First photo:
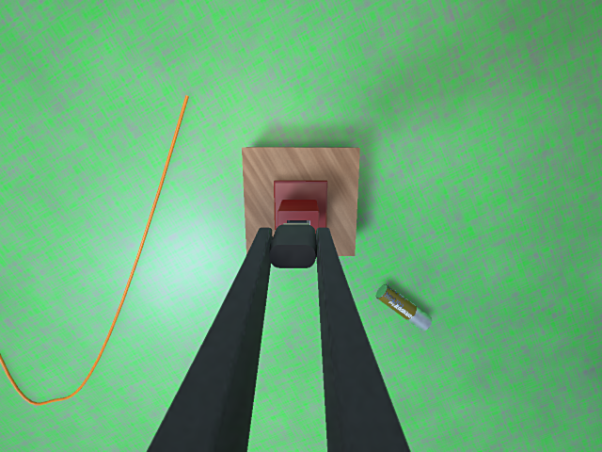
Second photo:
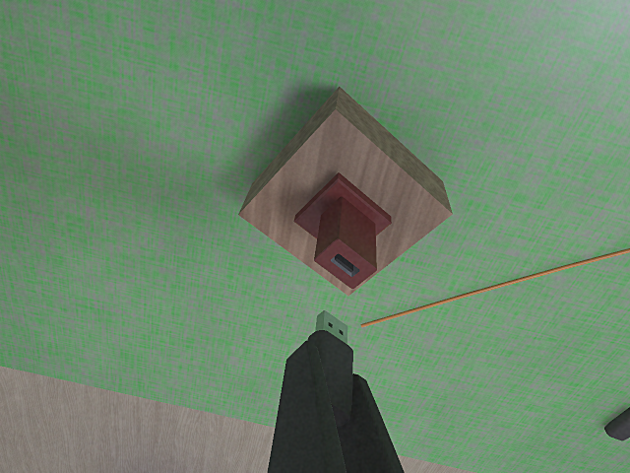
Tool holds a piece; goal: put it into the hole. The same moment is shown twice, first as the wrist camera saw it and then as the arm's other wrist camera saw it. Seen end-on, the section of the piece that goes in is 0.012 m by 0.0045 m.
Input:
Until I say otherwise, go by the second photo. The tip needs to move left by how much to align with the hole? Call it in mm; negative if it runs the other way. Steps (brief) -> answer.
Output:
Tip at [332, 320], hole at [345, 265]
Gap along the axis ≈ 28.6 mm
Pushed straight in, it lands at [336, 273]
Its miss has a component of 8.2 px left
Scale that way ≈ 2.36 px/mm
Offset = 8.2 / 2.36 = 3.5 mm
=> -3.5
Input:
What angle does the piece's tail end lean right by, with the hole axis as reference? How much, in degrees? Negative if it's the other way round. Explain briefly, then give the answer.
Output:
Tip at [332, 320]
20 mm back along its center line: [329, 362]
If it were straight, that would be at [328, 362]
The difference has a component of 0.6 px right
At about 2.93 px/mm, that's 0.6 / 2.93 = 0.2 mm
Its tail end leans asin(0.2 / 20) = 1° that way, so its tip points left
=> +1
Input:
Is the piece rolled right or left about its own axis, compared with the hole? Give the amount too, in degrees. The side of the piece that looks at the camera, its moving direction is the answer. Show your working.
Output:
Across its tip, its midline runs from [320, 312] to [344, 328]
Matched to the hole, that would run from [320, 312] to [344, 328]
So it's rolled about 0°
=> 0°
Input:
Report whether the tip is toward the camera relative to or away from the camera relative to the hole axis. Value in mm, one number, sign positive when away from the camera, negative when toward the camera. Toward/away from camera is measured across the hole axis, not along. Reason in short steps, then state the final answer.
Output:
The second photo: tip at [332, 320], hole at [345, 265]
The first photo: tip at [296, 227], hole at [298, 224]
Let g be the gap along the axis, d the offset away from the second photo's camera, and s the offset to the right in the second photo
s ≈ -3.5 mm
In the second photo it looks 21.1 mm out along the axis: 0.61 g + 0.79 d + 0.01 s = 21.1
In the first photo it looks 1.4 mm out along the axis: 0.25 g - 0.71 d + 0.66 s = 1.4
Solving: g = 28.4 mm, d = 4.8 mm
=> +4.8
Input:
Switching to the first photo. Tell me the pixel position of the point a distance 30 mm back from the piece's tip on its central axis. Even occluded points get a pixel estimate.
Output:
[293, 248]
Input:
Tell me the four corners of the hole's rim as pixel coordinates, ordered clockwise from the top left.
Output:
[286, 220], [309, 220], [309, 229], [286, 229]
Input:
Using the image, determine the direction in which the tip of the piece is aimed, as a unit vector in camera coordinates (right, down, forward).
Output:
[0.02, -0.26, 0.97]
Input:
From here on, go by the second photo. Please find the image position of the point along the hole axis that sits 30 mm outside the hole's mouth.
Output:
[342, 314]
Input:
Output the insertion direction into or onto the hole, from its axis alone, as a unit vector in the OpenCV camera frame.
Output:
[0.09, -0.55, 0.83]
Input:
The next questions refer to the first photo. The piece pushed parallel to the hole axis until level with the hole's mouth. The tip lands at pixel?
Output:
[297, 214]
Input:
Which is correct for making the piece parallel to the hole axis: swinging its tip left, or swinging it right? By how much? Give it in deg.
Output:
Left, 1°
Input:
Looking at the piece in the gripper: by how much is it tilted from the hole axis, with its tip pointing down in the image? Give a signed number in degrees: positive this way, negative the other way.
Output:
0
